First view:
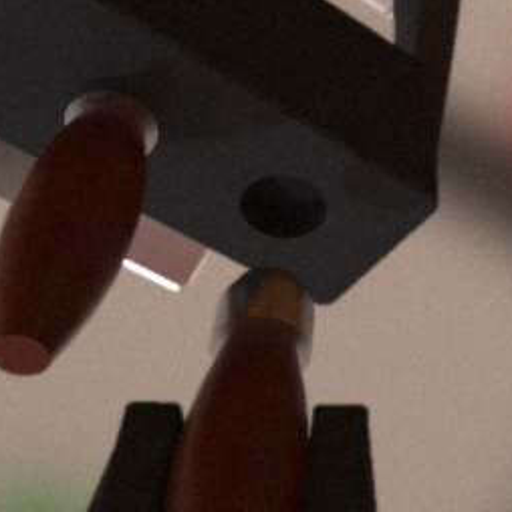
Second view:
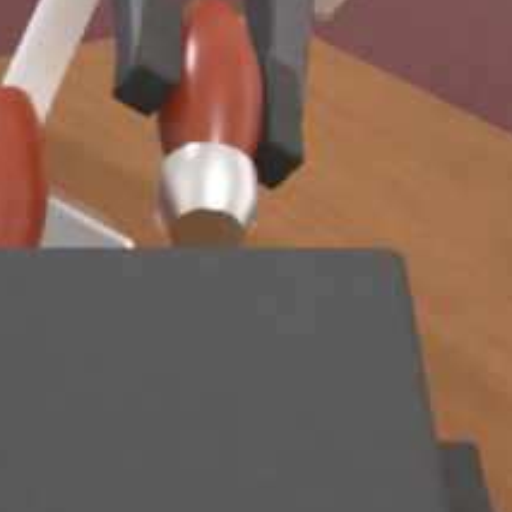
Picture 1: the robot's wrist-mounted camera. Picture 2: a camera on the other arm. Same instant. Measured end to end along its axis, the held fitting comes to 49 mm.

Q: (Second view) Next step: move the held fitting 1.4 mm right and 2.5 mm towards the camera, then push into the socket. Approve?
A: Yes. It's already straight, so go ahead.
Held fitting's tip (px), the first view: (269, 290)
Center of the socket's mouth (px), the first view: (283, 207)
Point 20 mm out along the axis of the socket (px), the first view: (267, 308)
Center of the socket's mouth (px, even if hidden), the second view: (217, 343)
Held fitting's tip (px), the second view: (206, 235)
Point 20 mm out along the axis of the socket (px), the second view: (218, 216)
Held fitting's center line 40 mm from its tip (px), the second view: (209, 47)
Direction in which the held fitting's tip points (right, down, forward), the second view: [0.00, 0.57, -0.82]
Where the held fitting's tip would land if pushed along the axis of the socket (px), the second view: (205, 358)
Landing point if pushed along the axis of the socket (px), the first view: (285, 193)
